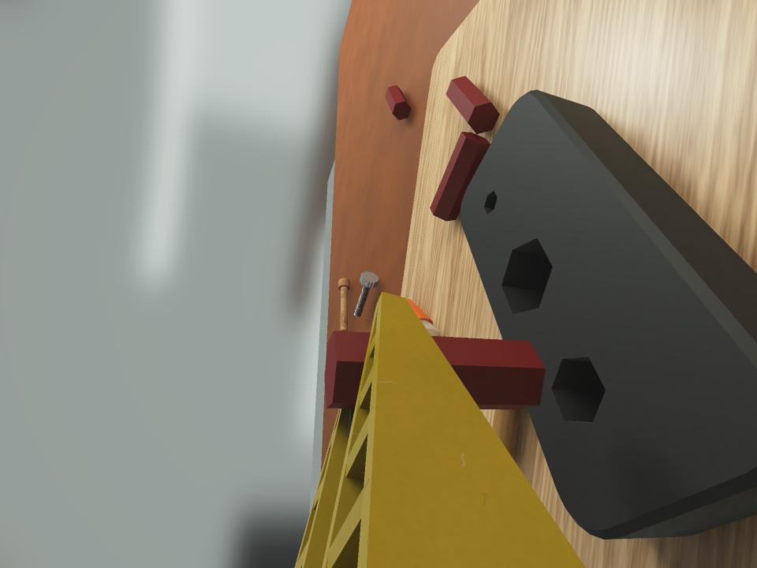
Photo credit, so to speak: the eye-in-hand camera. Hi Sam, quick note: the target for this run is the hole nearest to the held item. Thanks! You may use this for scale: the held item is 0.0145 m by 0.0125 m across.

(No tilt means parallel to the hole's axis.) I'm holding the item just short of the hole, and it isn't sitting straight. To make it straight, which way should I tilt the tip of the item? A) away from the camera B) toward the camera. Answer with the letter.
A
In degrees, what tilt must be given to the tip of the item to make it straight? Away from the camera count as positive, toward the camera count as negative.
+3°
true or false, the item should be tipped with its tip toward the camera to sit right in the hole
false
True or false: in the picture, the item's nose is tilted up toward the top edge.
True
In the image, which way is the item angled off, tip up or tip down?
Tip up
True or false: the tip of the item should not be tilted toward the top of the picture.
True
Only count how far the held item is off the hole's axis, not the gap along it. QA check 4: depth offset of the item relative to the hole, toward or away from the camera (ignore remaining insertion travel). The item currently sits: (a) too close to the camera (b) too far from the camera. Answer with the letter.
a
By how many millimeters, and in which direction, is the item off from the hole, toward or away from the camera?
3.1 mm toward the camera
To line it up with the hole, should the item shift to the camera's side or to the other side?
the other side
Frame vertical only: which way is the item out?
Toward the top
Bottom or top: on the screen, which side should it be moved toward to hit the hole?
bottom
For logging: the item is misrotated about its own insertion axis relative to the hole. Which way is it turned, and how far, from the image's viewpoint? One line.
counterclockwise 10 degrees
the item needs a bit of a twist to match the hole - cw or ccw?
cw
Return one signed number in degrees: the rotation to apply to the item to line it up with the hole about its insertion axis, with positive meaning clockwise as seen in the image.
10
